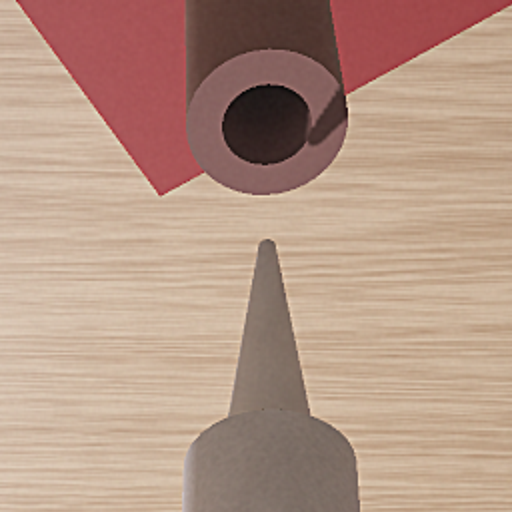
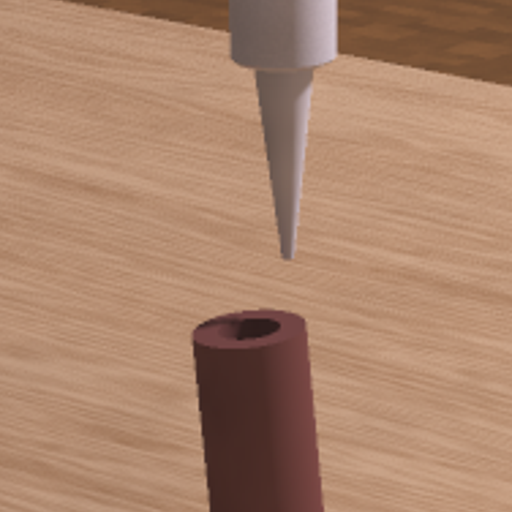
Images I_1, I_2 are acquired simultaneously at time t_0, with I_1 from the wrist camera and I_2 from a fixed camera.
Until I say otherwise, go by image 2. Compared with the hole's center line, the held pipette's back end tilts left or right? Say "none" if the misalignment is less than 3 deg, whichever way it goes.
right
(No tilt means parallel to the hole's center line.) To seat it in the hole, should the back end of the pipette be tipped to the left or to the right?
left
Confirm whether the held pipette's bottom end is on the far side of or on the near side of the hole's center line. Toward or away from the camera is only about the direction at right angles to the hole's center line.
far side
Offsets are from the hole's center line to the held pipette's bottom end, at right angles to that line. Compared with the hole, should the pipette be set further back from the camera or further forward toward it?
Further forward
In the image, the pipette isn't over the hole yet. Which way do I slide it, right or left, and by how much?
Left, 9 mm
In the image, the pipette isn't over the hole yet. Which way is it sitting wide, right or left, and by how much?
Right, 9 mm
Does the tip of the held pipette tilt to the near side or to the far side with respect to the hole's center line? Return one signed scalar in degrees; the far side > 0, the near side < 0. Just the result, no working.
-1
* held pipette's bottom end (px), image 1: (267, 246)
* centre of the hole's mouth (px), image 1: (266, 125)
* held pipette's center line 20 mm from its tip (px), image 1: (268, 345)
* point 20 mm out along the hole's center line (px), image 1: (273, 208)
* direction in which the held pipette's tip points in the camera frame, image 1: [0.05, -0.78, 0.62]
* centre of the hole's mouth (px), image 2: (249, 328)
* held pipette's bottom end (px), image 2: (288, 258)
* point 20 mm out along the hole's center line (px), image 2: (239, 232)
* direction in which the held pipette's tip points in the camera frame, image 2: [-0.04, 0.96, 0.27]
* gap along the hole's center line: 11 mm
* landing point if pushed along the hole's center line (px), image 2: (293, 310)
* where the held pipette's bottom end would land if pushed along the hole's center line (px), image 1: (263, 200)
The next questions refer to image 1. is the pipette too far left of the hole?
yes
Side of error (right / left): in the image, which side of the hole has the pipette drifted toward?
Left
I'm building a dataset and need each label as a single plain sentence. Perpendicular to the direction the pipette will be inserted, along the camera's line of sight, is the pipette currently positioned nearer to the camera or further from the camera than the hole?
It is positioned further from the camera.
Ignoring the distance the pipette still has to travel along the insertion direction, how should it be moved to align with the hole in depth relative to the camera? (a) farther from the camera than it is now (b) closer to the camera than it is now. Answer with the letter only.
b
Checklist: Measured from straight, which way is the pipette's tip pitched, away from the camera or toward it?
The tip is pitched 3° toward the camera.
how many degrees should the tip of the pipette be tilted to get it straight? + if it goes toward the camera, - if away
-3°
